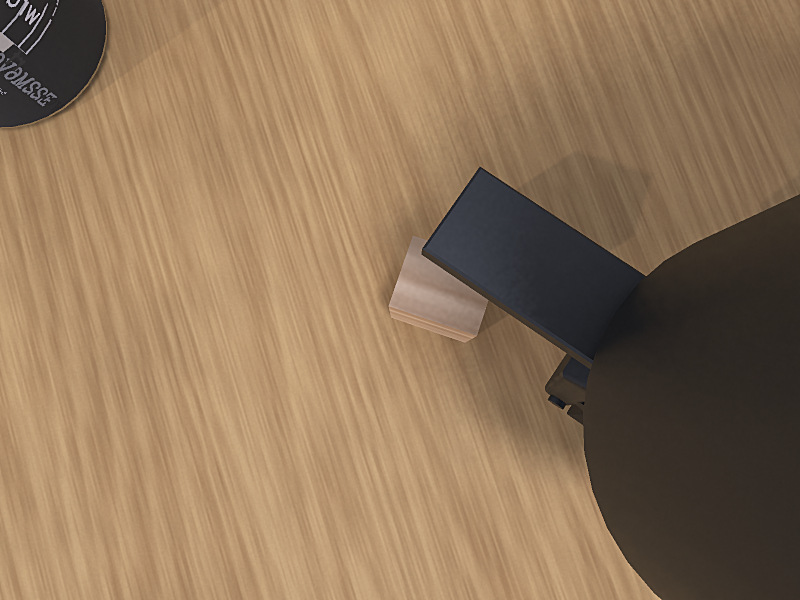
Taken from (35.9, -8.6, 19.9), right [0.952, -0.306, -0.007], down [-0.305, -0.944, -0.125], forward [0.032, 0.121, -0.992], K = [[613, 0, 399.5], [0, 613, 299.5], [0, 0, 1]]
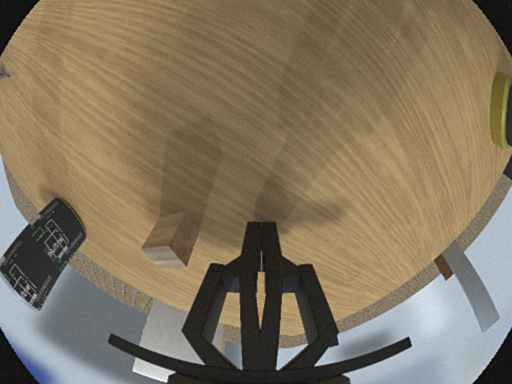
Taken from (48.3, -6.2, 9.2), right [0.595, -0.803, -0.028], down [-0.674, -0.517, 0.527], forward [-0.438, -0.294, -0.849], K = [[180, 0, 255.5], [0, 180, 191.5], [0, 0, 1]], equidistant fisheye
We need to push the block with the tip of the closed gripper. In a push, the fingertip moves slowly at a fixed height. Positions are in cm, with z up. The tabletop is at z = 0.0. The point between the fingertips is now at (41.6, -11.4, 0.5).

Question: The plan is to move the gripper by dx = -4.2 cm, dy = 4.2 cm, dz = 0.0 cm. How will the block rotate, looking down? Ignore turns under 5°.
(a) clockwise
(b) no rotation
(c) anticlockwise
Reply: a

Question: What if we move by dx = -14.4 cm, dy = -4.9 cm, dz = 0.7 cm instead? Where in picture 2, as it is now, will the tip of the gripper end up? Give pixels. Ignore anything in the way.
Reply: (222, 312)

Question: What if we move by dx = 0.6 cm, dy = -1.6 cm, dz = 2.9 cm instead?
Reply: (289, 270)

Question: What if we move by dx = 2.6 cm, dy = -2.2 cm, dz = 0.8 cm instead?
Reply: (315, 230)
